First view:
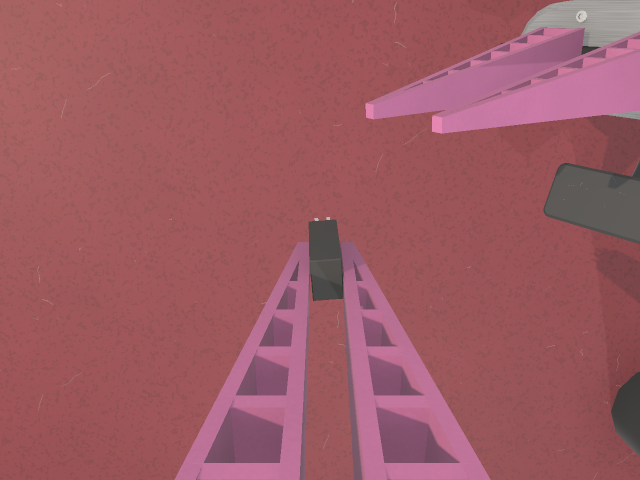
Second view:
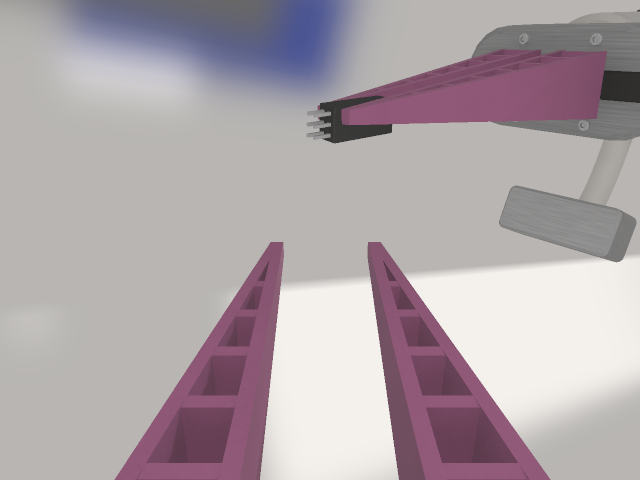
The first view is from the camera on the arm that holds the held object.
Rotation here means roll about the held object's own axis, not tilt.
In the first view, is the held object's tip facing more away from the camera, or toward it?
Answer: Away
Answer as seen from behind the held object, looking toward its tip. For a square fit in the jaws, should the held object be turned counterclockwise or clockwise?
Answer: Clockwise
